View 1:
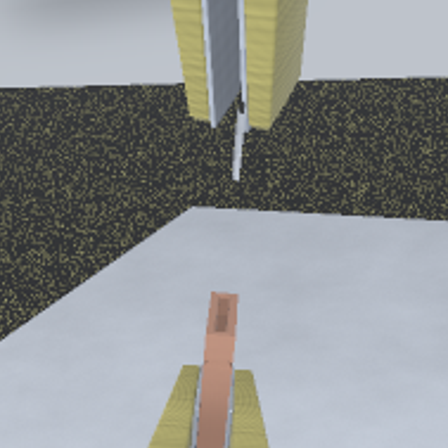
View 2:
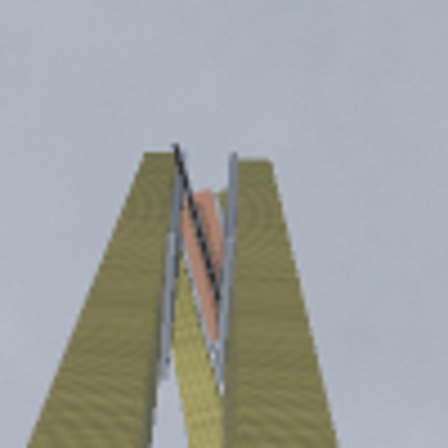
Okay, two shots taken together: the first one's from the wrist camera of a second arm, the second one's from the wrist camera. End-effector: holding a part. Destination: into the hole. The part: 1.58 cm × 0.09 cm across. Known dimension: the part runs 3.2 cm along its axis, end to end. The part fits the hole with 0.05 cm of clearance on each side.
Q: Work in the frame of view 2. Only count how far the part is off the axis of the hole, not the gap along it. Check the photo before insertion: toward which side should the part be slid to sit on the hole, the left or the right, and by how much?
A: The right, 1 mm

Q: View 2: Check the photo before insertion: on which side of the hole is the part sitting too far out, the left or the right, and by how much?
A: The left, 1 mm

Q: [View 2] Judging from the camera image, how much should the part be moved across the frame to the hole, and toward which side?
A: 1 mm toward the right

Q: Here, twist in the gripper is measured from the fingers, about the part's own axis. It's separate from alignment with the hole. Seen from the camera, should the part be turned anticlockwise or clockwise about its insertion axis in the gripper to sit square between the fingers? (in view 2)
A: Clockwise

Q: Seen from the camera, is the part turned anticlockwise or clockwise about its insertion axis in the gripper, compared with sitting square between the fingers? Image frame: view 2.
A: Anticlockwise

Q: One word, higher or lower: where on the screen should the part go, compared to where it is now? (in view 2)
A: lower

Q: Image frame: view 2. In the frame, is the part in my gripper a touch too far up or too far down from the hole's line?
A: up

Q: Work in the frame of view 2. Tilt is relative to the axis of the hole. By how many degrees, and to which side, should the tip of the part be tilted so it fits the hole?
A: 1.5° to the left

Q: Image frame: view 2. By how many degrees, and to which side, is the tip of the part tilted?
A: 1.5° to the right

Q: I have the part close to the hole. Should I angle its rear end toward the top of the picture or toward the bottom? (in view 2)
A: Bottom

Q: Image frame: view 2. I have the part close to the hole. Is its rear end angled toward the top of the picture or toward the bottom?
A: Top

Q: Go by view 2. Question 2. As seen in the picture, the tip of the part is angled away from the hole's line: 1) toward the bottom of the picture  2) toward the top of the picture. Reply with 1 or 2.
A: 1
